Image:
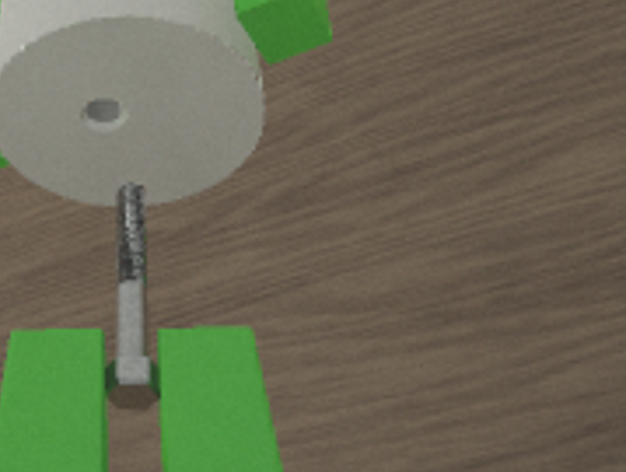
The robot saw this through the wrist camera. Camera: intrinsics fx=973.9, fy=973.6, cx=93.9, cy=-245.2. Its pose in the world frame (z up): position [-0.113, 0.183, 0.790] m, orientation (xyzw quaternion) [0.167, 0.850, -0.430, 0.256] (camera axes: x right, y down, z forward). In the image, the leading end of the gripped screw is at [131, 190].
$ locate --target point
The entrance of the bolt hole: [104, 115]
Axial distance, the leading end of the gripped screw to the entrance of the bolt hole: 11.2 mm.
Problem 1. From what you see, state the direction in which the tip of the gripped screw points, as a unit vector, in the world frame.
[-0.02, -0.99, -0.13]
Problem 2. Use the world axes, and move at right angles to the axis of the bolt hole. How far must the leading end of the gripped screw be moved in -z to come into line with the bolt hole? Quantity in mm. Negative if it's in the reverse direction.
-0.2
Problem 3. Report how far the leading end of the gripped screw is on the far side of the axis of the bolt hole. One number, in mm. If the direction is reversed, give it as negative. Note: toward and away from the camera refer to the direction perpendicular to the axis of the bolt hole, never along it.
-1.8
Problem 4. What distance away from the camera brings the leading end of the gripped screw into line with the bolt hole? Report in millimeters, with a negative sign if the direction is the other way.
+1.8
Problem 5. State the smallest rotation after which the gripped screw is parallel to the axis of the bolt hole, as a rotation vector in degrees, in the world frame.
[-1, 0, 1]
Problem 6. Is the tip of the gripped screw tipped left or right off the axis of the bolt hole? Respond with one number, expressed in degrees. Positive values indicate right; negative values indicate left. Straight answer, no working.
+1
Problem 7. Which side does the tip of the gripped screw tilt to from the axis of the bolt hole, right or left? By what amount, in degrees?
1° right
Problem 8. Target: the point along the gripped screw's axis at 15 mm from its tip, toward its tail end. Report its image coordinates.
[132, 334]
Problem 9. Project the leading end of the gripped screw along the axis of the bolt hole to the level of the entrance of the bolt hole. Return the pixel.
[129, 104]
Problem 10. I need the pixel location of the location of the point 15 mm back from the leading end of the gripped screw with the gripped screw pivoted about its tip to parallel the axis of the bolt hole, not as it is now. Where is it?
[135, 334]
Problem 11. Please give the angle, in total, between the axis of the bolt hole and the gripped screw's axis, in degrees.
1
